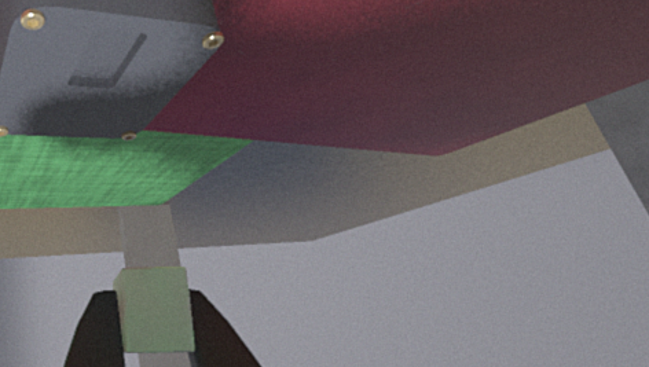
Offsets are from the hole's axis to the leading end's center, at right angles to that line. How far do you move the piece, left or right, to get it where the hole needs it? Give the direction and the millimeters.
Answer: 2.5 mm left
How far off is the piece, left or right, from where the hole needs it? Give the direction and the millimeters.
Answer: 2.5 mm right
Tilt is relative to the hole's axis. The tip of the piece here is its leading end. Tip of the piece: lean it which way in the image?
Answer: Left
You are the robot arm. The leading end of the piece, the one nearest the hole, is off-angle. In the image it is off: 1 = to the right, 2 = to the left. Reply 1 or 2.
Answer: 1
